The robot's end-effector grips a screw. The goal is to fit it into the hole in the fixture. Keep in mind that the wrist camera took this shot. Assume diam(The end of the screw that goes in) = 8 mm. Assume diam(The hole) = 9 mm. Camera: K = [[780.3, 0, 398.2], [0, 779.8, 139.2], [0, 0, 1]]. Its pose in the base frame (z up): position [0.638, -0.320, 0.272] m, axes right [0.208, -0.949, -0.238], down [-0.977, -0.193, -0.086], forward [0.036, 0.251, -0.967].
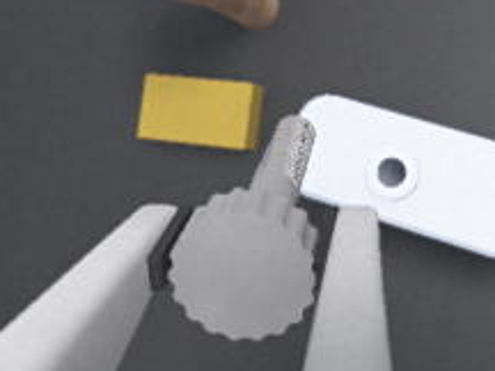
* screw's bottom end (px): (296,133)
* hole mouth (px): (391,172)
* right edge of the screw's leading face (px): (315,131)
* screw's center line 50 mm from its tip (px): (250,257)
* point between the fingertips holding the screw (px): (260,218)
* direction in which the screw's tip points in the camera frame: [0.00, -0.34, 0.94]
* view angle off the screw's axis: 21°

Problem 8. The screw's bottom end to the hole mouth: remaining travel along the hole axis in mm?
Hard to tell from nearly end-on: roughly 66 to 89 mm. A side view would help.
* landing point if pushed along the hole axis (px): (391,158)

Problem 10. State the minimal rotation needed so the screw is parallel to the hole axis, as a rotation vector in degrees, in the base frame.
[-18, 22, 0]

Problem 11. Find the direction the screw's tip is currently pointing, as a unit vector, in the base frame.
[0.37, 0.30, -0.88]

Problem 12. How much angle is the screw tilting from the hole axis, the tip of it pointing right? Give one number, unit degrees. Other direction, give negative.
-12

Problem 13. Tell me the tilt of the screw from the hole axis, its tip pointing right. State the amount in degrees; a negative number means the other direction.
-12

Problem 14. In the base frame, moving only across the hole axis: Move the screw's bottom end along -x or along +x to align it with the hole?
-x

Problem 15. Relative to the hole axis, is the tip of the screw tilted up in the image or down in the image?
up

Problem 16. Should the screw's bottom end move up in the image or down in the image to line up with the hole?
down

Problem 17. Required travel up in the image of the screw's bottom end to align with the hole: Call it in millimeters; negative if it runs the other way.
-4

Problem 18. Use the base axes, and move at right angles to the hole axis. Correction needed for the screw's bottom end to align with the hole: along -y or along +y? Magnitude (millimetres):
-y, 1 mm
